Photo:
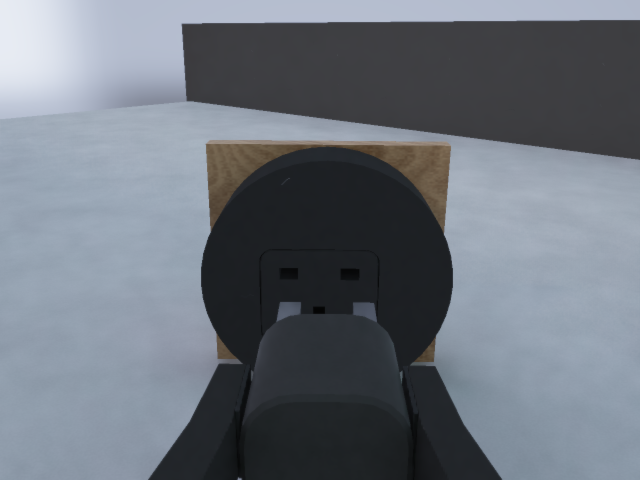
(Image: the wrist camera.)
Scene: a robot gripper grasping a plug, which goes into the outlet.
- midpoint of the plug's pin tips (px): (326, 335)
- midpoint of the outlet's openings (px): (319, 298)
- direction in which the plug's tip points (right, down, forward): [0.02, -0.33, 0.94]
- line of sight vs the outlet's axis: 24.7°
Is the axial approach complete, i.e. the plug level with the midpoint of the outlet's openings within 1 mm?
no
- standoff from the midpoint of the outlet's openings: 34.5 mm
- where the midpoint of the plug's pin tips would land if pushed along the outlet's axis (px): (326, 290)
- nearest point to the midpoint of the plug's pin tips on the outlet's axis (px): (317, 344)
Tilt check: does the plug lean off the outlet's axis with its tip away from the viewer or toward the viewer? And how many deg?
0.0°
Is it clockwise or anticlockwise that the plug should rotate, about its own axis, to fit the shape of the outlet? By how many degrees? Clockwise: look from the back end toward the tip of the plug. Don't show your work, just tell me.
clockwise, 0.3°
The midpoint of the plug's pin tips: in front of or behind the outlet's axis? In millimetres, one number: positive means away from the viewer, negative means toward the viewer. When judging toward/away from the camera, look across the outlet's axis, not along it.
-3.3
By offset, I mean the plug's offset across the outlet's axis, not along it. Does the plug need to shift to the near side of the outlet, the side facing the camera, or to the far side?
far
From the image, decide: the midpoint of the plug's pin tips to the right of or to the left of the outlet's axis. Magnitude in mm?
right, 2.8 mm
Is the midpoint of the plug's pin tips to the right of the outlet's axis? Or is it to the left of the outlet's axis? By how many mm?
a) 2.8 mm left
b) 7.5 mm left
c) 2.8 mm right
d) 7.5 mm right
c
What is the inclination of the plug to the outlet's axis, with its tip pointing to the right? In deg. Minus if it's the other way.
0.0
